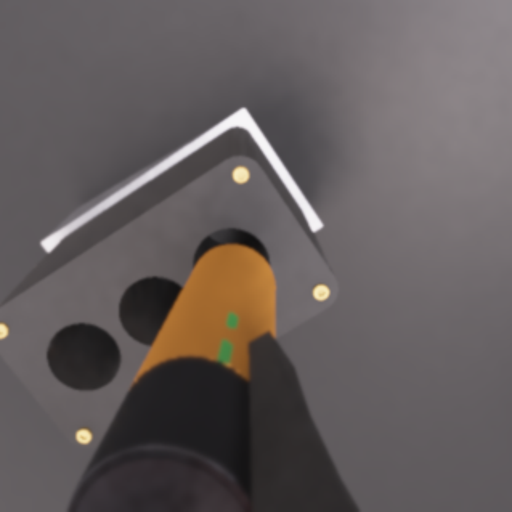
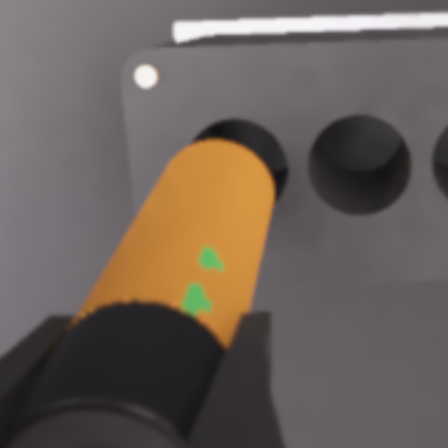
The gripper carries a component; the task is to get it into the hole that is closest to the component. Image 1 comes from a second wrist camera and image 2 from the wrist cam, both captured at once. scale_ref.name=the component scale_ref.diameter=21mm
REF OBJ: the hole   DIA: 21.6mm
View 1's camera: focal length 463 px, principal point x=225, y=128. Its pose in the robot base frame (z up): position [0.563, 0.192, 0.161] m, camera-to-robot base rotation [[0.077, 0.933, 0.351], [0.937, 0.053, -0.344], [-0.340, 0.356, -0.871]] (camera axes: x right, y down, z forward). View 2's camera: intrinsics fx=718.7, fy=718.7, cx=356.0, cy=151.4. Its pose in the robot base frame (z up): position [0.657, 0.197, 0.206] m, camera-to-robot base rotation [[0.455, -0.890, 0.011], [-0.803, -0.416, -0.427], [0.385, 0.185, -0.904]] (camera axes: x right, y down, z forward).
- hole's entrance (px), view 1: x=231, y=265
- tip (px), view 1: x=233, y=286
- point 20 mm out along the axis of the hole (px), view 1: x=231, y=302
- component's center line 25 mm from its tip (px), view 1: x=220, y=334
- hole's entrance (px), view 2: x=236, y=169
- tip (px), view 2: x=218, y=192
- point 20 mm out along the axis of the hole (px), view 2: x=217, y=196
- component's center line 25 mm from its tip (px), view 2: x=191, y=258
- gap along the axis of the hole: 14.3 mm
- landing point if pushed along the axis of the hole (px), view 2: x=231, y=173
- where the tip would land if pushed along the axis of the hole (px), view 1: x=232, y=261
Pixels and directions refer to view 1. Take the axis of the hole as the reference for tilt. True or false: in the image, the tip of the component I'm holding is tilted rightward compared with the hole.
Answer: True
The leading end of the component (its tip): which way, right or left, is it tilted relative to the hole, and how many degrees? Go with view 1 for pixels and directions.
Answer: Right, 6°
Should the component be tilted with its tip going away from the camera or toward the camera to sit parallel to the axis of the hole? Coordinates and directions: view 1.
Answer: toward
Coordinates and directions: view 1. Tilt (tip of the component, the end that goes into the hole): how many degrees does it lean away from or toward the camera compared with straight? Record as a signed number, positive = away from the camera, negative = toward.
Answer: 7°
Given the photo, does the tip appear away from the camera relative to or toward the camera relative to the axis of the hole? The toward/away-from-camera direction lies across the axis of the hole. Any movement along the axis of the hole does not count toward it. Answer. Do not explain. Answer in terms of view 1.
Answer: toward
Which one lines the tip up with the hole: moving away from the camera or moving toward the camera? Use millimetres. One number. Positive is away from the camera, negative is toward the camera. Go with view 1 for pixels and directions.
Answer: 1.2
